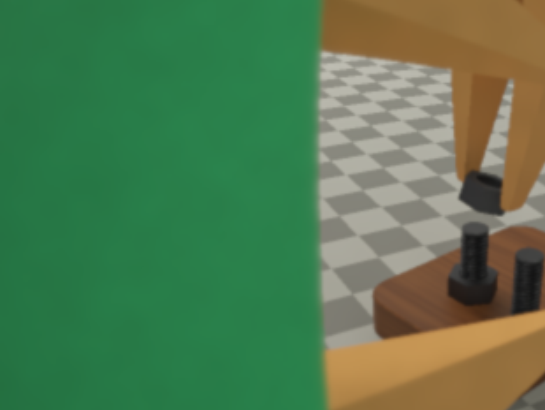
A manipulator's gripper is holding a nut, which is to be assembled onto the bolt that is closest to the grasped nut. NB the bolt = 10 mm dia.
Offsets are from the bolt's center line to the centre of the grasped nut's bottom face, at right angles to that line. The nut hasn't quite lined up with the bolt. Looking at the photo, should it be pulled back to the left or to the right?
It should be pulled back to the left.
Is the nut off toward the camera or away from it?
toward
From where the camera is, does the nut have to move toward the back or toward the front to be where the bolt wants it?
back
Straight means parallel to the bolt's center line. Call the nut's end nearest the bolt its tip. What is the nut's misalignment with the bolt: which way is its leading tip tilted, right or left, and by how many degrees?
Left, 15 degrees
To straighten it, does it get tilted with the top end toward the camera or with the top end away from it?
Top toward
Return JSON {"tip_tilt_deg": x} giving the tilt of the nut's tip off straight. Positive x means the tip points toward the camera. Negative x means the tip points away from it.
{"tip_tilt_deg": 5}
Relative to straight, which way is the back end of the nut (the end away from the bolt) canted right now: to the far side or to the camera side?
Far side
